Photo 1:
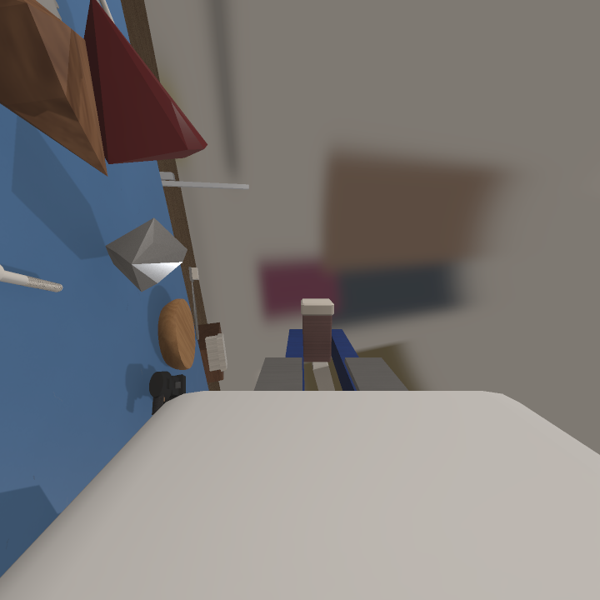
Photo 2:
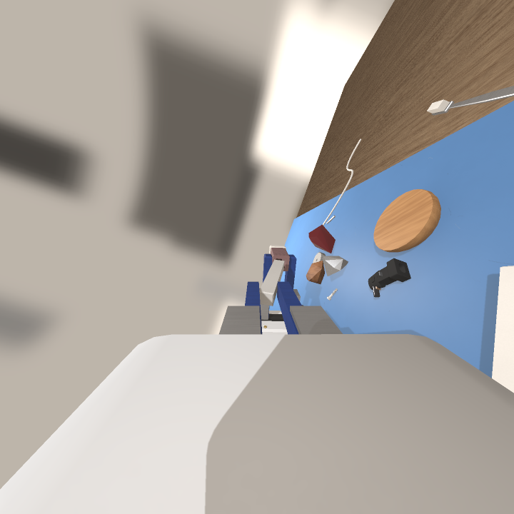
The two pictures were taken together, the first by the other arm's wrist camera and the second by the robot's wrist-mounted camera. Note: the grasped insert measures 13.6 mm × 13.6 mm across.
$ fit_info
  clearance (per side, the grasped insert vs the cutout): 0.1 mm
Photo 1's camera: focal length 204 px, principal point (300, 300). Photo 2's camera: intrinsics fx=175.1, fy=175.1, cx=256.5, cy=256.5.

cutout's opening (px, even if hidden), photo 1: (315, 355)
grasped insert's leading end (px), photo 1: (319, 363)
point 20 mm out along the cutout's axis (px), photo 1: (315, 377)
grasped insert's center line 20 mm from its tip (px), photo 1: (325, 383)
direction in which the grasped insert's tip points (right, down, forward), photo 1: [-0.26, -0.96, -0.14]
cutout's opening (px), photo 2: (280, 263)
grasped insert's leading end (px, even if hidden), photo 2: (279, 264)
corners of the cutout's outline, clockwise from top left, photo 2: (276, 258), (286, 259), (285, 268), (275, 268)
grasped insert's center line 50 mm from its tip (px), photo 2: (272, 281)
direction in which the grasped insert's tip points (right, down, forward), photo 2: [0.26, -0.33, 0.91]
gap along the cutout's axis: 0.70 cm
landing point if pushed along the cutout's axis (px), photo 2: (278, 262)
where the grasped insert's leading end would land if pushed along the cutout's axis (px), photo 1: (319, 355)

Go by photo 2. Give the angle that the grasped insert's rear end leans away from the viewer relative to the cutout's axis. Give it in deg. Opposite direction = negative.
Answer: -5

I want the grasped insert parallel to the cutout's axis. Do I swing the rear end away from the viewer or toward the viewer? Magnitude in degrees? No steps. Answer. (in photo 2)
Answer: away, 5 degrees

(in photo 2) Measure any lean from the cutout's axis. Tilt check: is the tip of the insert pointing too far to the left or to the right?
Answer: right

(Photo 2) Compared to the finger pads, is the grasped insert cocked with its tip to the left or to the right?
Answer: right

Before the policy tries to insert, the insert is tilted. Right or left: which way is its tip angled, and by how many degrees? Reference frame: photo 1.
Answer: Left, 15 degrees

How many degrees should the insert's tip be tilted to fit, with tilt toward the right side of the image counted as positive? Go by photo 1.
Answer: 15°
